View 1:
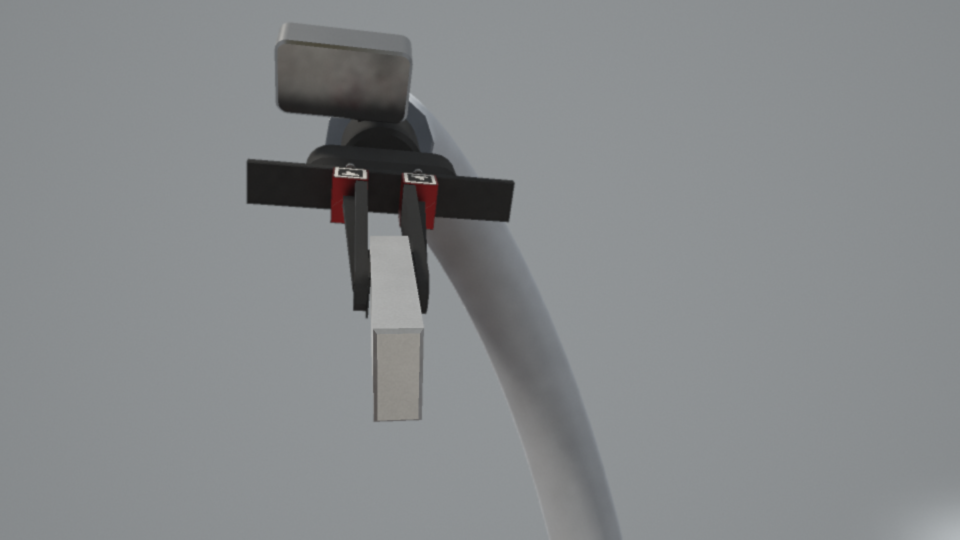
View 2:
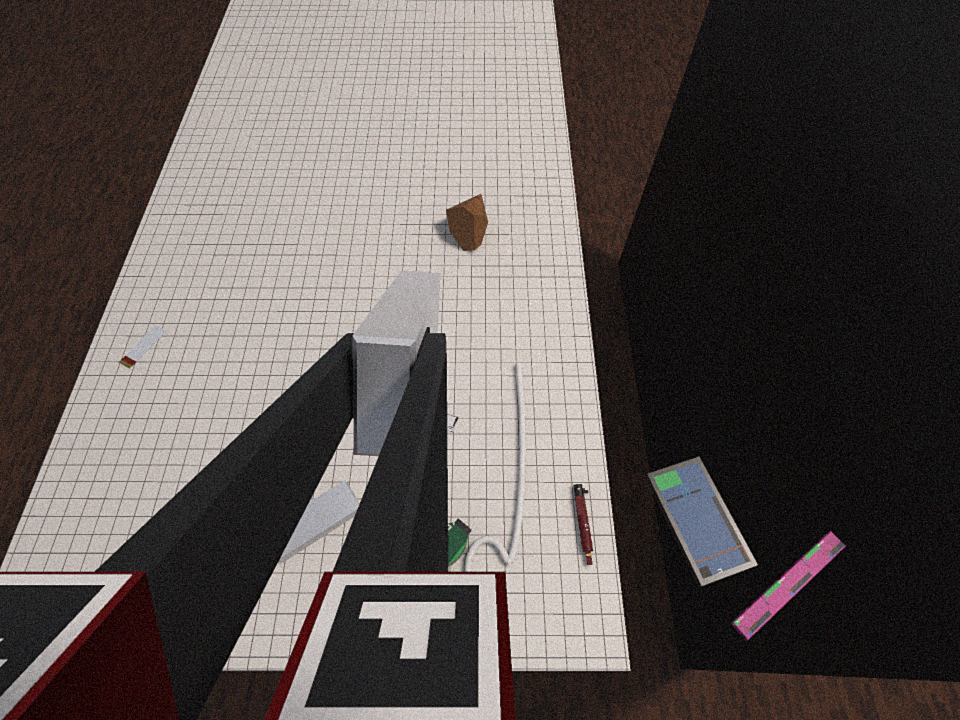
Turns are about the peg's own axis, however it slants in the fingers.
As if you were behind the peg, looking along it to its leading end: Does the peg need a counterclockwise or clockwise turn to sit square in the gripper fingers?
counterclockwise

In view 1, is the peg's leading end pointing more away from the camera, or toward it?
toward

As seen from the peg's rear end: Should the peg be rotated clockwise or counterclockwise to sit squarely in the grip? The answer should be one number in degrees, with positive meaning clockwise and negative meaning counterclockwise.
-4
